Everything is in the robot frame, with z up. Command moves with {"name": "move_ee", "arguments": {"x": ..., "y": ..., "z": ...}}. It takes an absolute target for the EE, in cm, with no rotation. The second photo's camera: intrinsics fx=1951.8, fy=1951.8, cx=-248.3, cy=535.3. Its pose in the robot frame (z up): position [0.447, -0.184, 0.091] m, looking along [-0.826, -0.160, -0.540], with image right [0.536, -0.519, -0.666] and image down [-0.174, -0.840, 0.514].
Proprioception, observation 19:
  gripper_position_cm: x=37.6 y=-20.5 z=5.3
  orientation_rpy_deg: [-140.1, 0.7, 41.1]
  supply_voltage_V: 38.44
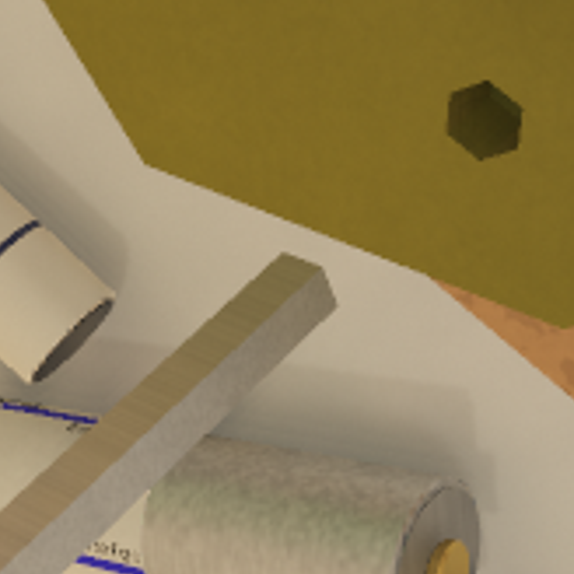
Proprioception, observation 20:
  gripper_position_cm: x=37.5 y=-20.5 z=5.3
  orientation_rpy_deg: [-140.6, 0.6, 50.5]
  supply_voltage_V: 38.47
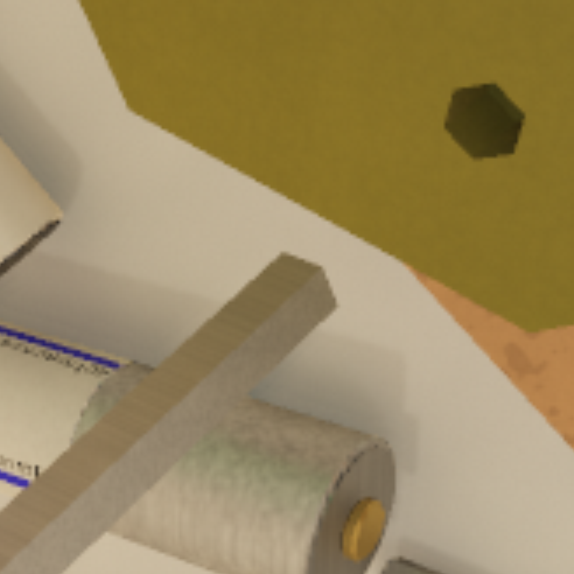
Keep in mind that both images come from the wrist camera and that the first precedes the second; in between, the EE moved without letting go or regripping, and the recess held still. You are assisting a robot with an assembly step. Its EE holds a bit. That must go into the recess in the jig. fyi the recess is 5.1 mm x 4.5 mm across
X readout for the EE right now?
37.5 cm
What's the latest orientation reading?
[-140.6, 0.6, 50.5]
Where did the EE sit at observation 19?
x=37.6 y=-20.5 z=5.3
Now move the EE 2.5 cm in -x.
{"name": "move_ee", "arguments": {"x": 35.0, "y": -20.5, "z": 5.3}}
